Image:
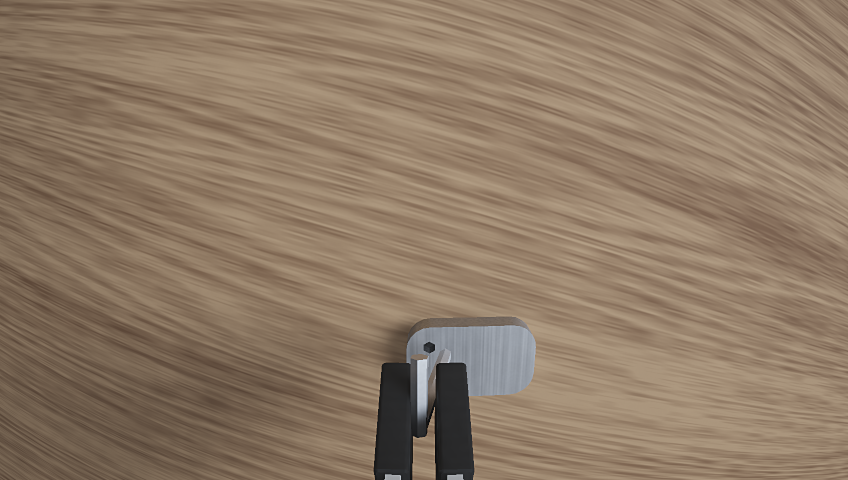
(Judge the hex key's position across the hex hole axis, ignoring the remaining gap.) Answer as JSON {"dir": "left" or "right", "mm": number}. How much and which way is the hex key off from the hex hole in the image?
{"dir": "right", "mm": 5.2}
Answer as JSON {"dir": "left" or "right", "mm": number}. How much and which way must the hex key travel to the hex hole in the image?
{"dir": "left", "mm": 5.2}
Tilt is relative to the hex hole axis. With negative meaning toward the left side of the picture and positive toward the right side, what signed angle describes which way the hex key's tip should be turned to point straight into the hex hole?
-9.2°
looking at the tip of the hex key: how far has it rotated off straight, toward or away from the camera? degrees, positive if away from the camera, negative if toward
+5.7°
